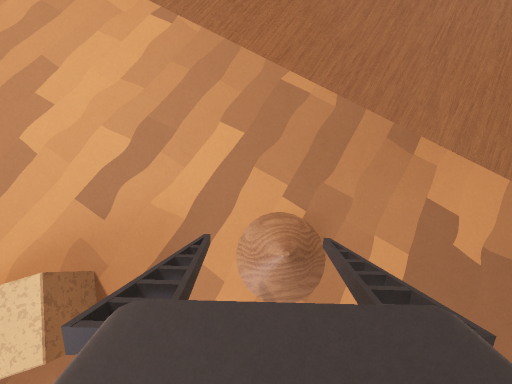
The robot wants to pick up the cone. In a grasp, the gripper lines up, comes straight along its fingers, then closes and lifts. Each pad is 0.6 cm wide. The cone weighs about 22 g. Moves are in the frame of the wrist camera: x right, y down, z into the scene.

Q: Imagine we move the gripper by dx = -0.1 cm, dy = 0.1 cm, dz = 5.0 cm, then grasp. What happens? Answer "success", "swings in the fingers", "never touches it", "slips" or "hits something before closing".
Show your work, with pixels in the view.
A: Open fingertips: [221, 228] and [303, 230]
Their height above the table: 0.7 cm
Way in: a finger hits the cone at [304, 237].
Answer: hits something before closing
